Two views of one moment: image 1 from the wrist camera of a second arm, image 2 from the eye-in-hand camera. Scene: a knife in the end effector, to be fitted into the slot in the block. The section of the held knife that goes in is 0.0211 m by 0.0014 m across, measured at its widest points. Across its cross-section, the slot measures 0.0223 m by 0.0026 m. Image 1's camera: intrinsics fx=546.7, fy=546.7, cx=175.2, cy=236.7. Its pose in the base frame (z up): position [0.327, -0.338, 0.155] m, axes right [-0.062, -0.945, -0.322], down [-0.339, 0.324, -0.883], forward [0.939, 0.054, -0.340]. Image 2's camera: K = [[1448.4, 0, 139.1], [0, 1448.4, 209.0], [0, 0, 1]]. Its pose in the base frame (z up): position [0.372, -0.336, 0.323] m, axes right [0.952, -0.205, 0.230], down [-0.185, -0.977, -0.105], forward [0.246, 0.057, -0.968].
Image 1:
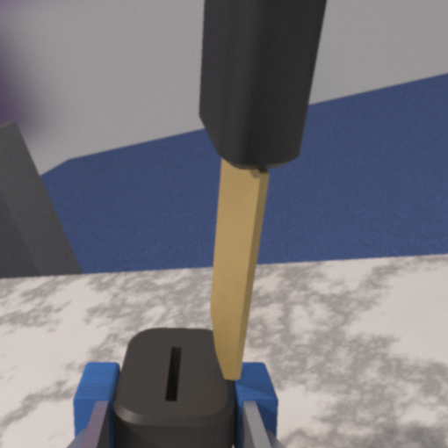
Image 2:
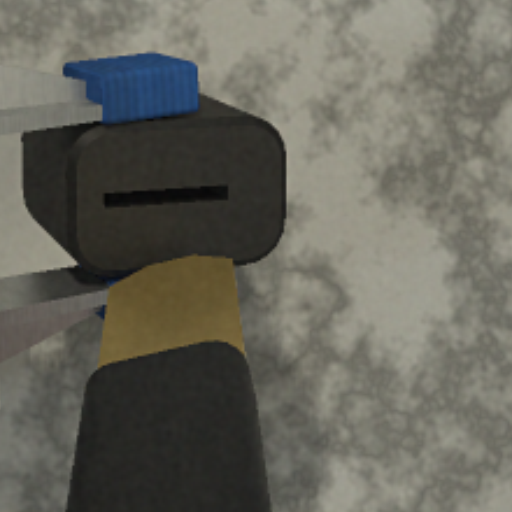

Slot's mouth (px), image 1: (173, 372)
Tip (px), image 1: (221, 364)
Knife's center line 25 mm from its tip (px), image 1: (229, 286)
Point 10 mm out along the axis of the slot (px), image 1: (173, 334)
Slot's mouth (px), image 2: (166, 196)
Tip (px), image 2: (171, 262)
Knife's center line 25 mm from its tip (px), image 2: (170, 310)
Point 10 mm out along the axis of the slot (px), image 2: (184, 208)
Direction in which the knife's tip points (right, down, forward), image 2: [0.02, -0.26, 0.96]
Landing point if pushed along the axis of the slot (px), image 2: (167, 259)
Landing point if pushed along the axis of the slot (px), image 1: (221, 372)

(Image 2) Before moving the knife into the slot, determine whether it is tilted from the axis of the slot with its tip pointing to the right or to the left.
Right

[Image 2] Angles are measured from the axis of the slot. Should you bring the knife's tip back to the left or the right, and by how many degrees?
The left, 18°

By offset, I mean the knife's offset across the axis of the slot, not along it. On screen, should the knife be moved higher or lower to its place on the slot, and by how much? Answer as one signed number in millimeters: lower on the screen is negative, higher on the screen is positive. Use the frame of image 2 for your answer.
+11.2 mm

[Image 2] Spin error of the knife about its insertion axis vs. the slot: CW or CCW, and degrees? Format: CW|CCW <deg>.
CCW 14

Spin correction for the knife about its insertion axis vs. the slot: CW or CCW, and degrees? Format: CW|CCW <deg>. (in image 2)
CW 14
